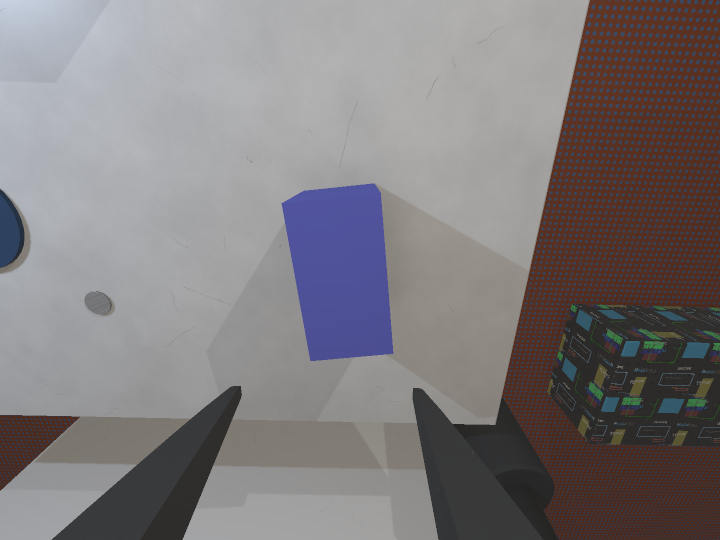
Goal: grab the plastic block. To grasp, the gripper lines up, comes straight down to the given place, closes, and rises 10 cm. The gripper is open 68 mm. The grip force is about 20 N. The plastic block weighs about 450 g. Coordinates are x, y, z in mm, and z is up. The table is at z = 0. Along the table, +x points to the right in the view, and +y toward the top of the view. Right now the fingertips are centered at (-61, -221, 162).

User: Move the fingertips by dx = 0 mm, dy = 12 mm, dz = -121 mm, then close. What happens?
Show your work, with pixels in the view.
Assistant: Open fingertips: (296, 265) and (387, 266)
Their height above the table: 41 mm
Way in: clear.
The fingers overlap it by 37 mm from their tips.
Width at the pads: 60 mm
Once gripped, the pads press on it about 5° from head-on.
Weight: about 450 g
Center of mass: (344, 265), 3 mm horizontally from the middle of where it's gripped
The pads can hold that.
Answer: It's held firmly, and lifts cleanly.

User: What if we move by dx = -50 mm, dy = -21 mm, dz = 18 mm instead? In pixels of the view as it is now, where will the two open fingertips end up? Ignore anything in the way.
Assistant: (93, 470) and (280, 472)

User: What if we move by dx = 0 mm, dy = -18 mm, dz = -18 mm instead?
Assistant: (260, 394) and (404, 396)

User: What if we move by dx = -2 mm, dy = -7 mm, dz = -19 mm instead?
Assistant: (253, 375) and (401, 377)

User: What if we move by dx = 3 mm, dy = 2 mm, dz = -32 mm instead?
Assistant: (269, 341) and (407, 343)

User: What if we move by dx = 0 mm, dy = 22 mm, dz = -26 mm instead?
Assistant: (255, 310) and (406, 313)

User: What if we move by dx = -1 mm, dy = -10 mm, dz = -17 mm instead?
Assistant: (254, 381) and (403, 383)

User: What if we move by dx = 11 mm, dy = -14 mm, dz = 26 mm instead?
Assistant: (253, 478) and (456, 480)

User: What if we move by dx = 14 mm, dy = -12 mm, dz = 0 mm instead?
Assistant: (279, 414) and (445, 416)
